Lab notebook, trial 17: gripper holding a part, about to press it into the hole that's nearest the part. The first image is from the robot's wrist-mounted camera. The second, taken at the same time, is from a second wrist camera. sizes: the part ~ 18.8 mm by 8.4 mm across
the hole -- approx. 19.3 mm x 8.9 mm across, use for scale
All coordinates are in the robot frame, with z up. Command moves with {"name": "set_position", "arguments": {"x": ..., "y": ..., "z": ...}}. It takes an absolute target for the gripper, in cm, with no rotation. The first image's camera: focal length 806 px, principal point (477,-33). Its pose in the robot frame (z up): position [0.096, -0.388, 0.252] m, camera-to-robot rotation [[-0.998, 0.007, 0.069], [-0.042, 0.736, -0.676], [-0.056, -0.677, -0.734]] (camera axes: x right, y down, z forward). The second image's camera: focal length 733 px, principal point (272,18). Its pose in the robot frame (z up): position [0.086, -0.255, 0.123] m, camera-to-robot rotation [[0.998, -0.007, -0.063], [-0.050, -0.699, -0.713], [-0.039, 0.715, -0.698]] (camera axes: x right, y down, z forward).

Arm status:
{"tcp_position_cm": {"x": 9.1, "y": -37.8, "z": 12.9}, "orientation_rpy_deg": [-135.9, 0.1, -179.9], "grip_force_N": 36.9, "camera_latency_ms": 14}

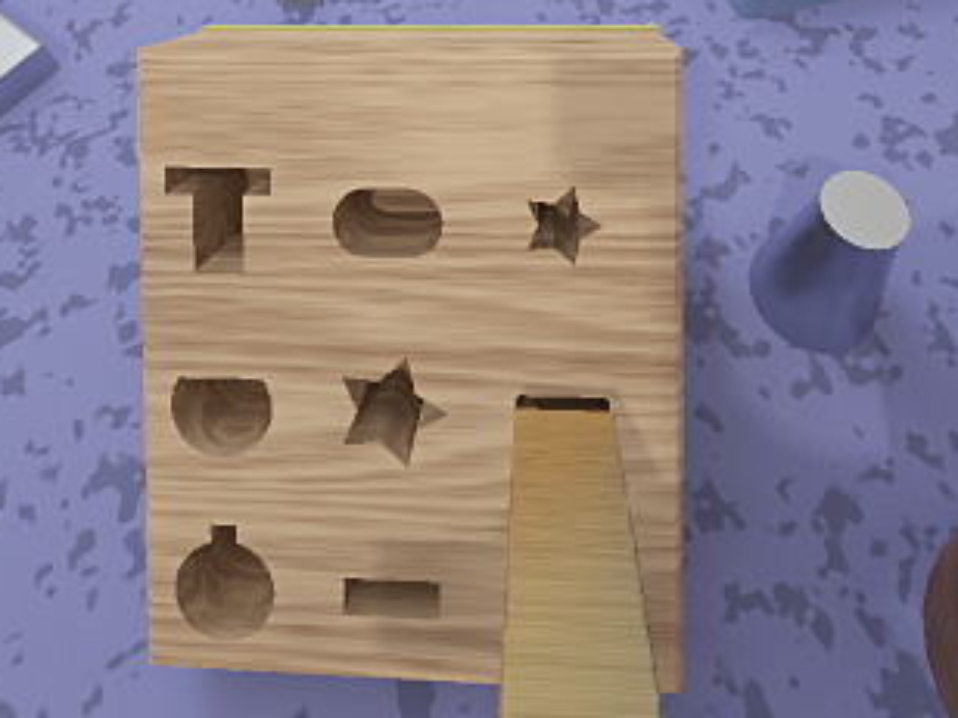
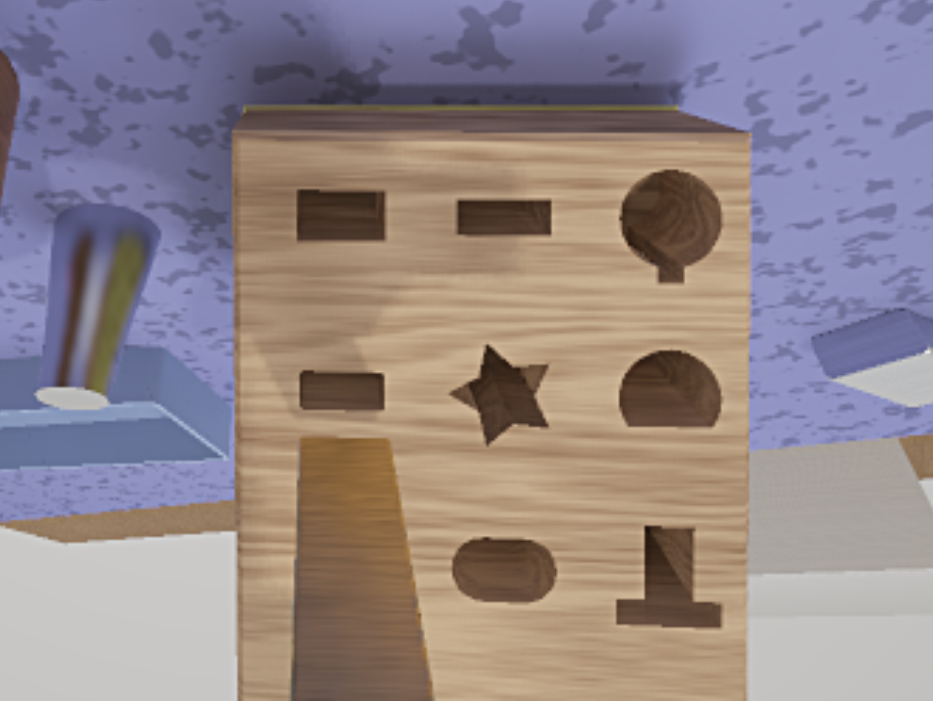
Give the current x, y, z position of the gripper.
{"x": 9.1, "y": -37.8, "z": 12.9}
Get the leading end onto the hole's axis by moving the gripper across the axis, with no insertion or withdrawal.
{"name": "set_position", "arguments": {"x": 9.1, "y": -37.4, "z": 12.5}}
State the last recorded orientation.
[-135.9, 0.1, -179.9]
